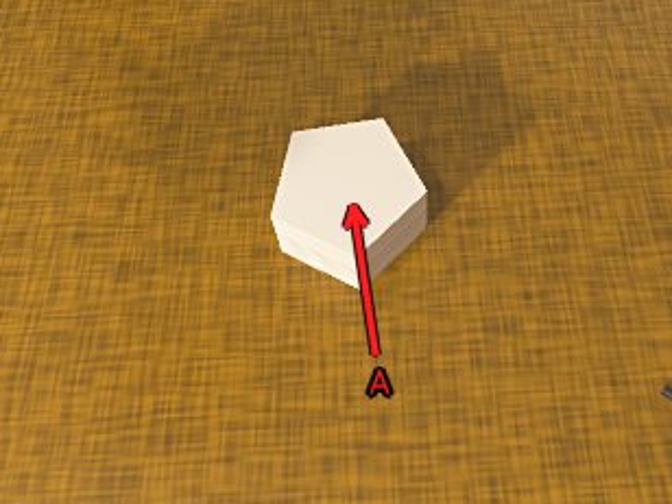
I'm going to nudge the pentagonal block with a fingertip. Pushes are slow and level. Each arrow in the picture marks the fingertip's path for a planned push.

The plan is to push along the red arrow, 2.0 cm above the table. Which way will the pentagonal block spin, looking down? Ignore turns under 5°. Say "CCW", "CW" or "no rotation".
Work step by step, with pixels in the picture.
The push goes from [375, 352] to [353, 207].
In the picture, it goes mostly up.
The center of mass is at [348, 200]. Projected to the push's height, it's at [348, 194].
The push's line passes through the center of mass.
Pushing up, through the center of mass, slides it with almost no turn.
Answer: no rotation
